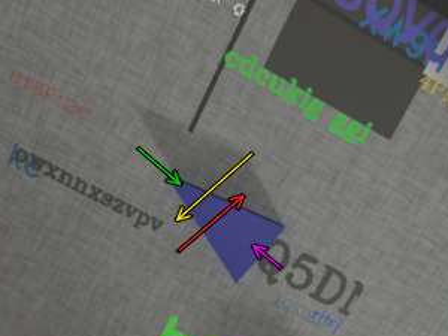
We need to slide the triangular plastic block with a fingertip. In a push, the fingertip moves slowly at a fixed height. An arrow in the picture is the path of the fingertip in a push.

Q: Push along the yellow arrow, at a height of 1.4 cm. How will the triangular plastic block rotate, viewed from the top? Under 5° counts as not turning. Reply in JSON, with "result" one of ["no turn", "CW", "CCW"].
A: {"result": "CCW"}
